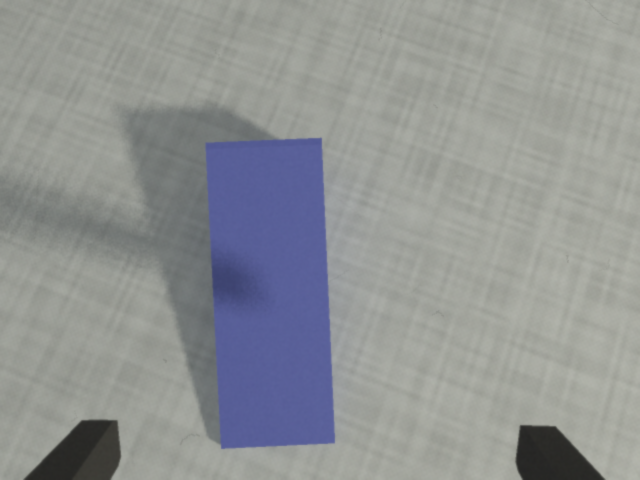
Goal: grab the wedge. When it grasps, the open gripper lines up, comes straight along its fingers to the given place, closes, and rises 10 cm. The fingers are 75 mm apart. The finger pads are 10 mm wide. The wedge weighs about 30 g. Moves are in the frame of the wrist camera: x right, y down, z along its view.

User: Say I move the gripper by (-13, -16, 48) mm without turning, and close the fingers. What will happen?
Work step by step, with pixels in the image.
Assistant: Open fingertips: (143, 315) and (404, 319)
Their height above the table: 7 mm
Way in: clear.
The fingers overlap it by 5 mm from their tips.
Width at the pads: 32 mm
Once gripped, the pads press on it head-on.
Weight: about 30 g
Center of mass: (271, 259)
The pads can hold that.
Answer: It's held firmly, and lifts cleanly.
